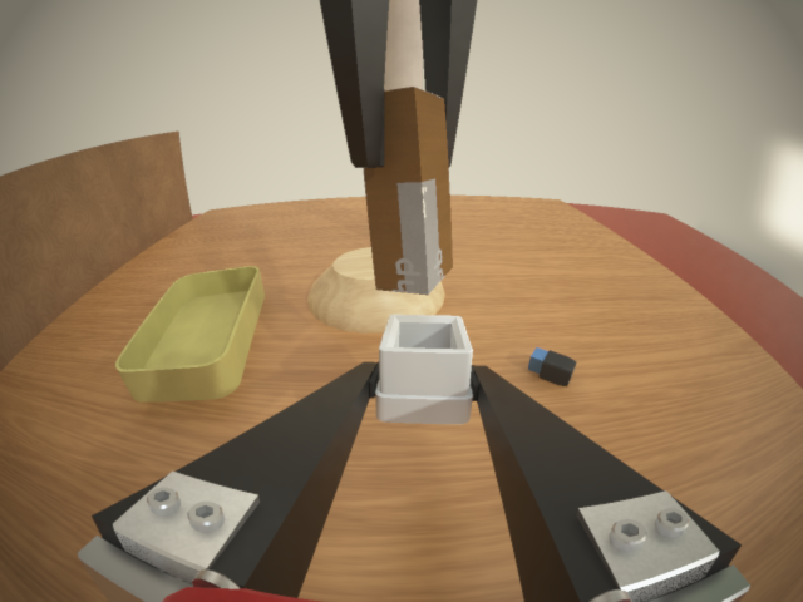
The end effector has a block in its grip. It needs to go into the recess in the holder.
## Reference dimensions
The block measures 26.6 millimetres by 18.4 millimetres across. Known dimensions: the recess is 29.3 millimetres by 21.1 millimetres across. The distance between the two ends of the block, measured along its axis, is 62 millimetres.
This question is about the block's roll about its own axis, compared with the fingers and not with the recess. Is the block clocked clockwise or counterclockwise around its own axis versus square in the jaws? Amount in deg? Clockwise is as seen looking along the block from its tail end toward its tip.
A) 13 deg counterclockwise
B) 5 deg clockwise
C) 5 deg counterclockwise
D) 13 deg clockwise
A
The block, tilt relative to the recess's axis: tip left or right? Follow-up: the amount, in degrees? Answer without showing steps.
4 deg right
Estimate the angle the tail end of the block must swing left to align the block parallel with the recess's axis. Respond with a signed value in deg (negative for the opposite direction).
-4
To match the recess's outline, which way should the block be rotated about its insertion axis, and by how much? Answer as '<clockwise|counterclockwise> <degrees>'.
counterclockwise 21
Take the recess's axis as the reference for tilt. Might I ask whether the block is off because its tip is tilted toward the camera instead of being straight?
No
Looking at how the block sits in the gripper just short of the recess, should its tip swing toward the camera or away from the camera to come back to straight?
Its tip should swing 9° toward the camera.
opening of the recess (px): [425, 330]
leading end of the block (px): [416, 278]
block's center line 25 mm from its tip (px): [412, 207]
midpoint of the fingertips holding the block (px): [407, 168]
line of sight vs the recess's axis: 70 deg
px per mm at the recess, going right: 2.8
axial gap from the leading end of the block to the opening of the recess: 18.8 mm
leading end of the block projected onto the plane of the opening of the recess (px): [415, 329]
